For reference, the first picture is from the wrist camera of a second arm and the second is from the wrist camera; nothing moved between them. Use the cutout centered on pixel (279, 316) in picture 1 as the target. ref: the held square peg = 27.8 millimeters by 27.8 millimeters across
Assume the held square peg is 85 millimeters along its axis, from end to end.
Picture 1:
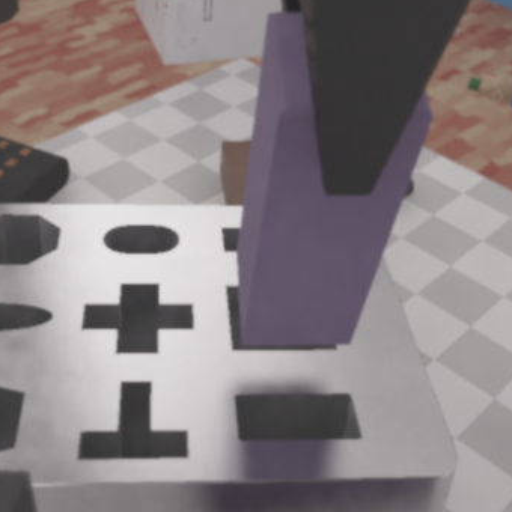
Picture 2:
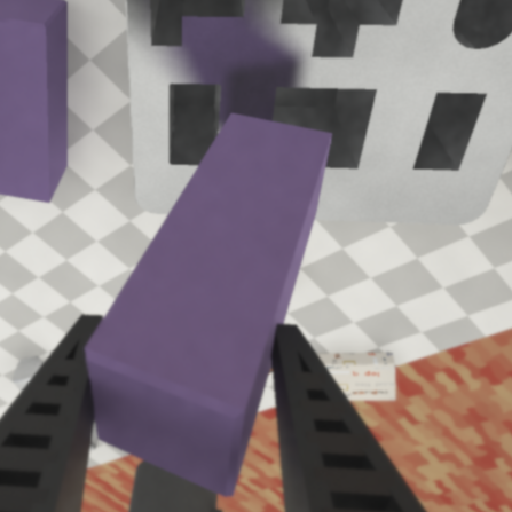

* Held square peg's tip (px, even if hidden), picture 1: (290, 300)
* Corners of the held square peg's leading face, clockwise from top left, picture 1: (240, 261), (332, 261), (343, 343), (245, 343)
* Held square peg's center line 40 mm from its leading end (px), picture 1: (312, 208)
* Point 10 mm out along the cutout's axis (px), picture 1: (281, 289)
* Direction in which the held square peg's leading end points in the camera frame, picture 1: [-0.07, 0.61, 0.79]
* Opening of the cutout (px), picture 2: (319, 129)
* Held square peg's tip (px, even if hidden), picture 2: (275, 161)
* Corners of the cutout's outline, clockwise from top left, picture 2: (276, 87), (377, 89), (358, 168), (266, 166)
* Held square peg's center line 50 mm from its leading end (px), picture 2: (222, 284)
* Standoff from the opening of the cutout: 18.0 mm
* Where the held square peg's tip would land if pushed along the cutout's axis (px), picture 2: (269, 128)
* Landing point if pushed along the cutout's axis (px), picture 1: (284, 352)
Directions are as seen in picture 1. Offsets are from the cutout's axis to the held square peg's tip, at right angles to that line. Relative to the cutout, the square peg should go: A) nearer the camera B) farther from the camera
B
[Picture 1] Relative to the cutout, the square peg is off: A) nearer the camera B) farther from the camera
A
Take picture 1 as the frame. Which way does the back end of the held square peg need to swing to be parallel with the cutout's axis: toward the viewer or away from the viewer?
Away
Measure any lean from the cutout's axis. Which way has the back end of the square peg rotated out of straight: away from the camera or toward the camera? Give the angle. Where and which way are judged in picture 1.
Toward the camera, 19.3°
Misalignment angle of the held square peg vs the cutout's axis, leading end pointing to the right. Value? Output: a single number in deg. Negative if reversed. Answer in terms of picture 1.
-3.5
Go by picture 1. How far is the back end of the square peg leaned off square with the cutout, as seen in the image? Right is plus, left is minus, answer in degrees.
3.5°
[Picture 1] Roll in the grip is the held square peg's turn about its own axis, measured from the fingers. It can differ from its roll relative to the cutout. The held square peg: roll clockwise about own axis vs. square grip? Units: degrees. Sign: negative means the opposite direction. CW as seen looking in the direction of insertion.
0.0
